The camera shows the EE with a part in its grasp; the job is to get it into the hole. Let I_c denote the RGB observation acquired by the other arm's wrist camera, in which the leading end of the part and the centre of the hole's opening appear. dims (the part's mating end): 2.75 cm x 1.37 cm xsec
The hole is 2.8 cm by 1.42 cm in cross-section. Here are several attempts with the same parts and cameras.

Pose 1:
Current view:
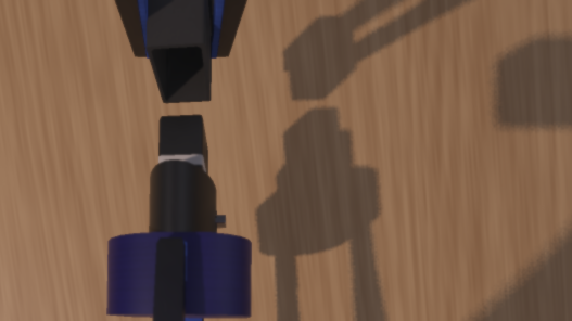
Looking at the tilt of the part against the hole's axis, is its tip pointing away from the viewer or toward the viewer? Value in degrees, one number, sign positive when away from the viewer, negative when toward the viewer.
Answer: -2
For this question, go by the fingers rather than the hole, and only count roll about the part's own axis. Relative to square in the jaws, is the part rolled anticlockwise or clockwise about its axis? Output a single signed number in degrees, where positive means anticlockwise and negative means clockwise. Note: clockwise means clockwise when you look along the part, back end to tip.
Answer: 0
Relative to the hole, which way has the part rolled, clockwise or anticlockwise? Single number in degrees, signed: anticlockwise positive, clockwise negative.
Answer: 0
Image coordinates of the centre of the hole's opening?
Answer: [181, 76]
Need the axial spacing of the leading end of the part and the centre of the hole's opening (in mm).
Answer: 11.6 mm

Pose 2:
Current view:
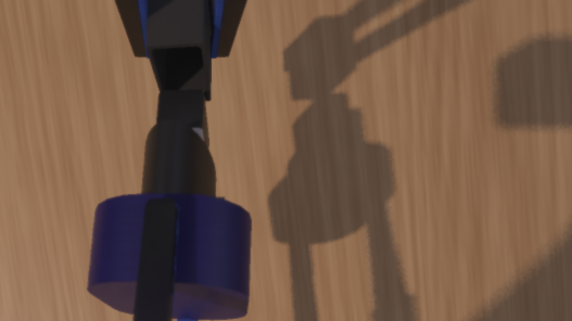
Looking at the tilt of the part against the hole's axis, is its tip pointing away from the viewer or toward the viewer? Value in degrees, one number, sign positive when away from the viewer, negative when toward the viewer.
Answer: 6
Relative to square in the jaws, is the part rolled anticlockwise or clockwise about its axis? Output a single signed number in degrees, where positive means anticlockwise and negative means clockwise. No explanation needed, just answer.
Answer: 0
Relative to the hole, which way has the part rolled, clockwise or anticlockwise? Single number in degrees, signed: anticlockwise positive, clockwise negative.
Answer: 0
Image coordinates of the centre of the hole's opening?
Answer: [181, 76]
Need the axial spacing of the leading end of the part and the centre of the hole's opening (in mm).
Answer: 9.2 mm
